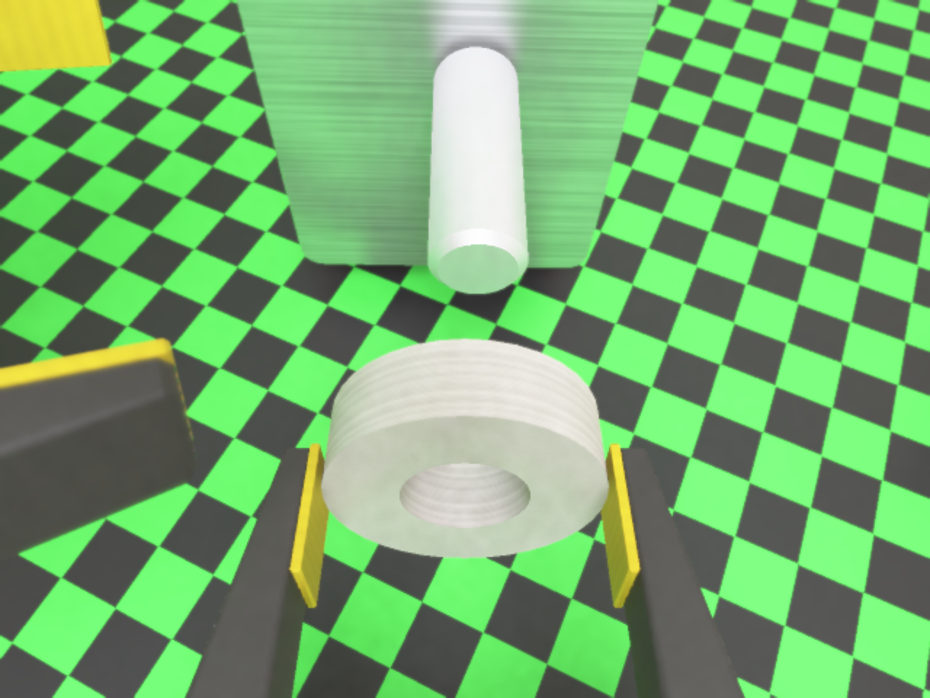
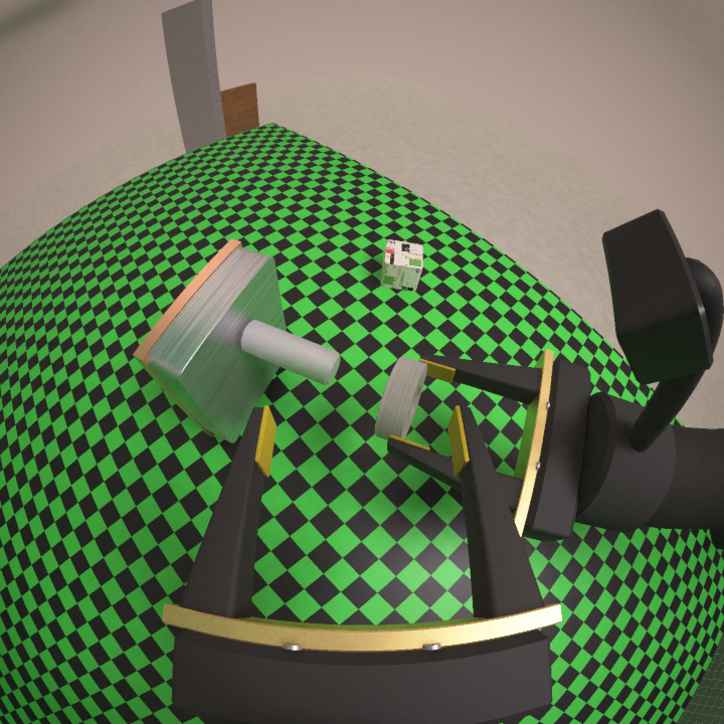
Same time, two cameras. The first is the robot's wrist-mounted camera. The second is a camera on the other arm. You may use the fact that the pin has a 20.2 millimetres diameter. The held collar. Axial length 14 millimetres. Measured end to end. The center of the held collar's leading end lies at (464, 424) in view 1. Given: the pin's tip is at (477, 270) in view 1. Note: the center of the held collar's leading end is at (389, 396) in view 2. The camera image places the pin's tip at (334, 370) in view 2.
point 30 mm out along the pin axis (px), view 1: (479, 405)

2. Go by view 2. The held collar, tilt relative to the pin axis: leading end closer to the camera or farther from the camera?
farther
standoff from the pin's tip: 34.1 mm

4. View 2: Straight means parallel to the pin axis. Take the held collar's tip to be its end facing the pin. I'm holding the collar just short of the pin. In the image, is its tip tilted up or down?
Down

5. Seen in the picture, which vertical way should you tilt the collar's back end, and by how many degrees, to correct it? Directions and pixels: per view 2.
Down, 4°

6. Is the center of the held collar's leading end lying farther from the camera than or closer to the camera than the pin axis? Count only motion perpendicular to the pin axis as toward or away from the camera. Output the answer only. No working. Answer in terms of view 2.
closer

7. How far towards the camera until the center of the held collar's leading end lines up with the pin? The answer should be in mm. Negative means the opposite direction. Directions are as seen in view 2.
-1.7
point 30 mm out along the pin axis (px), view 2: (384, 390)
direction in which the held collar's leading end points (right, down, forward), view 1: [0.00, -0.76, 0.65]
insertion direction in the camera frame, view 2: [-0.92, -0.36, 0.13]
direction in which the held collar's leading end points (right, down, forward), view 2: [-0.92, -0.29, 0.26]
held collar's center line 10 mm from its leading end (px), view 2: (407, 402)
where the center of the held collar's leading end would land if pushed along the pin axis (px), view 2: (332, 373)
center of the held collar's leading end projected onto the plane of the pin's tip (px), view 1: (464, 268)
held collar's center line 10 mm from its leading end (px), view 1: (464, 475)

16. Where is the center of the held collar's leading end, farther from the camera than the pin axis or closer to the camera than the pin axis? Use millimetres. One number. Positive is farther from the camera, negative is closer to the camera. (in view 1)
-0.7
